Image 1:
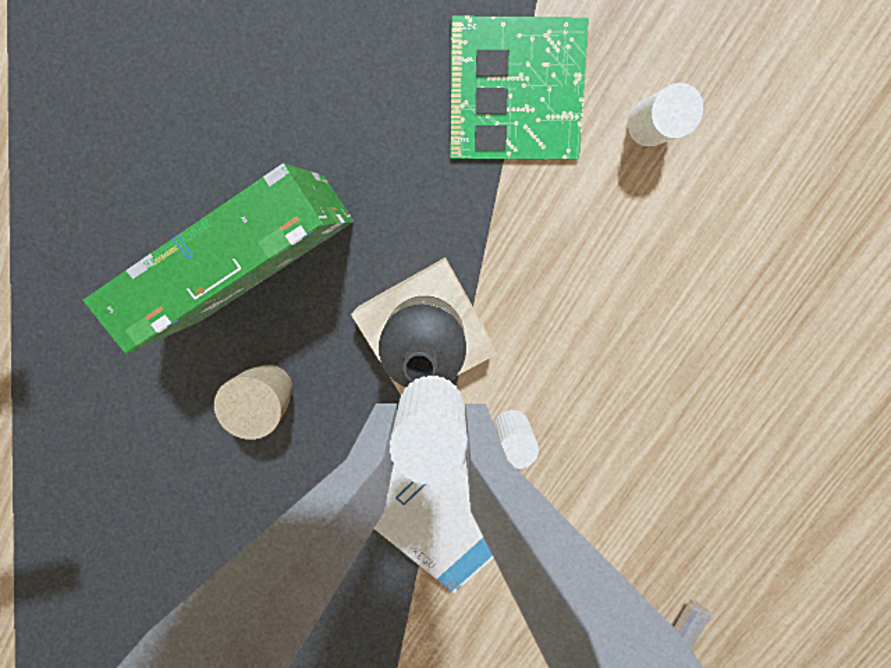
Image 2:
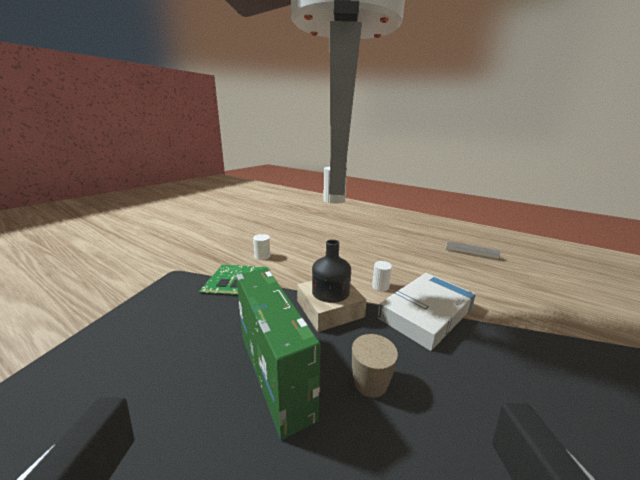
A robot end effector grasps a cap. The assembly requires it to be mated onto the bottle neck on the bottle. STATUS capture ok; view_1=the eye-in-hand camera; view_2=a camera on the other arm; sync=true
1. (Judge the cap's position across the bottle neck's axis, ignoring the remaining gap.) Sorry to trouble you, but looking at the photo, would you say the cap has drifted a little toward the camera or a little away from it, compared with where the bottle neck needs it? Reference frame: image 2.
away

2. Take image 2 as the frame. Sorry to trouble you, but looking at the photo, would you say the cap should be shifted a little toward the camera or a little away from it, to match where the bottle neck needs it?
toward
